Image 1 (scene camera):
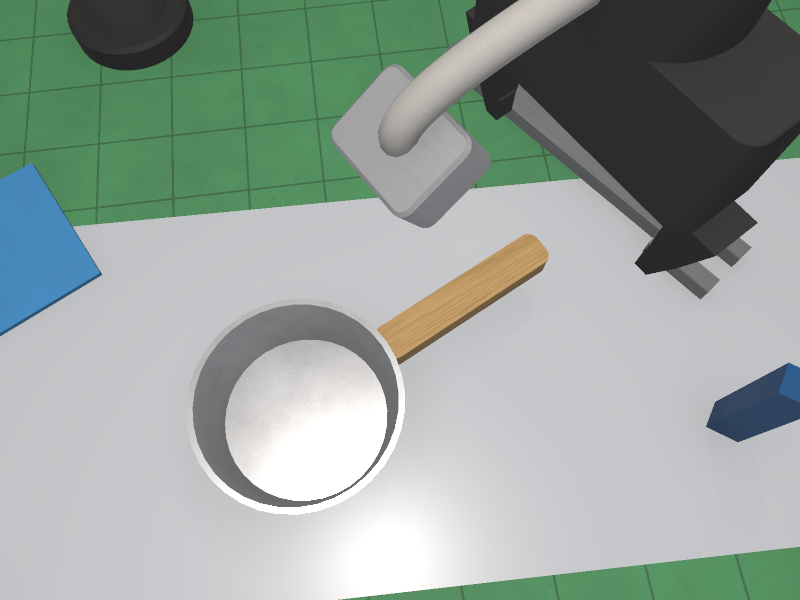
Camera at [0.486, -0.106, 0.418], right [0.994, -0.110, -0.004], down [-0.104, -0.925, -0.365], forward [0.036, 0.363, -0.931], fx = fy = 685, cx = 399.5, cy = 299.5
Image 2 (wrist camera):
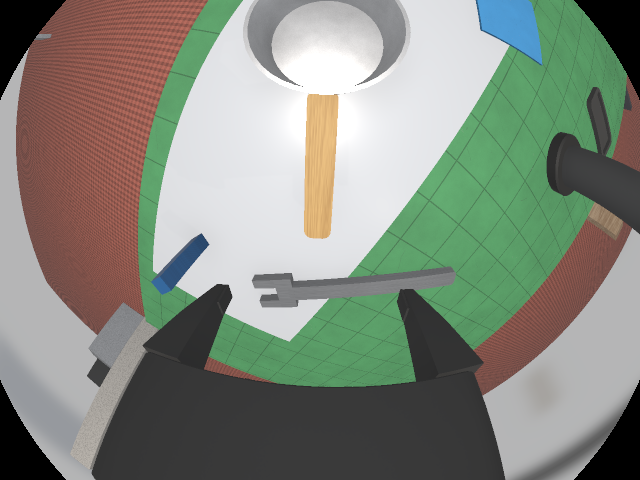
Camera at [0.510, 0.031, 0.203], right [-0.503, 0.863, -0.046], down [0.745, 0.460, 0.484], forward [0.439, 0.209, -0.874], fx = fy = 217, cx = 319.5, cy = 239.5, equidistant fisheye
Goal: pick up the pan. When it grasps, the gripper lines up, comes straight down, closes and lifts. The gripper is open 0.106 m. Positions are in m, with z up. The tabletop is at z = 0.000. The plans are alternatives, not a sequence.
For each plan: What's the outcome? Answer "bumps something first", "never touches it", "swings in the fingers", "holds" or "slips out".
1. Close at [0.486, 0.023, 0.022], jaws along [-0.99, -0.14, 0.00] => bumps something first
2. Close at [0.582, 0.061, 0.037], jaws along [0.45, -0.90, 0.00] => swings in the fingers
